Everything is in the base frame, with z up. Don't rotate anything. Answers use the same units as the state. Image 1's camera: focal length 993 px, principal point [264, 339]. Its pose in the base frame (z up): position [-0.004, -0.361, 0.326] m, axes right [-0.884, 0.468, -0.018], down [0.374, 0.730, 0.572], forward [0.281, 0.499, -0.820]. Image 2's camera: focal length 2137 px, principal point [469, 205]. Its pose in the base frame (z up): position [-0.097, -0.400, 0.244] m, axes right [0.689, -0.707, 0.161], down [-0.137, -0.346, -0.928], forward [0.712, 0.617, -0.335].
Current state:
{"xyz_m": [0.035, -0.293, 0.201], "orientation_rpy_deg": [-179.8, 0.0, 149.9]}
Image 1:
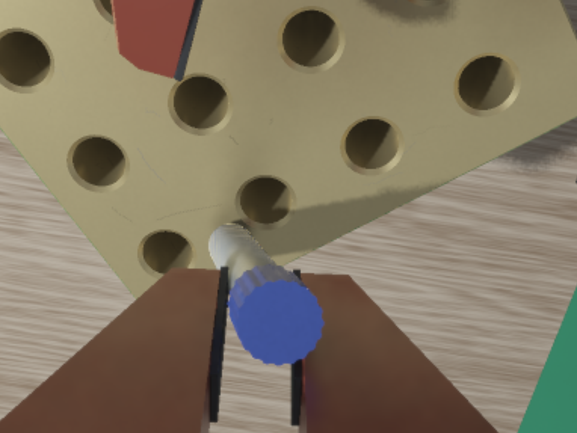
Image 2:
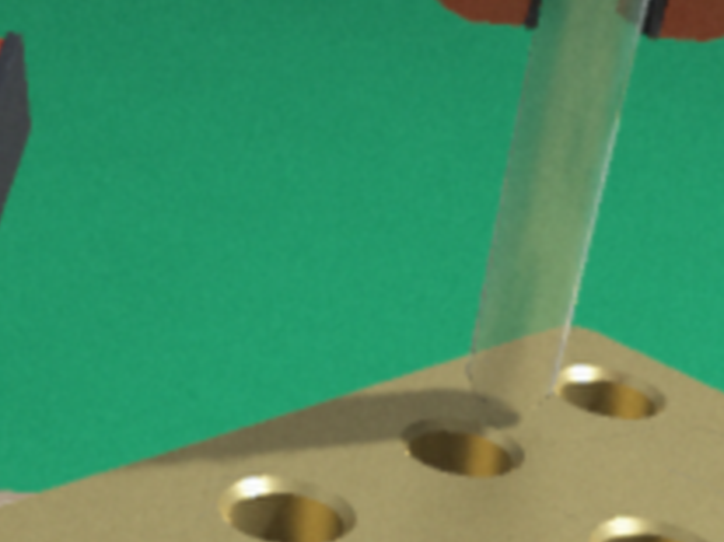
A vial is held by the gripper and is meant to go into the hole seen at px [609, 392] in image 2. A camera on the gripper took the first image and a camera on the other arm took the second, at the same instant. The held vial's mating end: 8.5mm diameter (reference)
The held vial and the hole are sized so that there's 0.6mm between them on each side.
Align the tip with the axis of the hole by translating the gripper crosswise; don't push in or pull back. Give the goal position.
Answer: [0.048, -0.295, 0.201]
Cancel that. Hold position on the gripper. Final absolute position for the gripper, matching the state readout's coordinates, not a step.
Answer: [0.035, -0.293, 0.201]
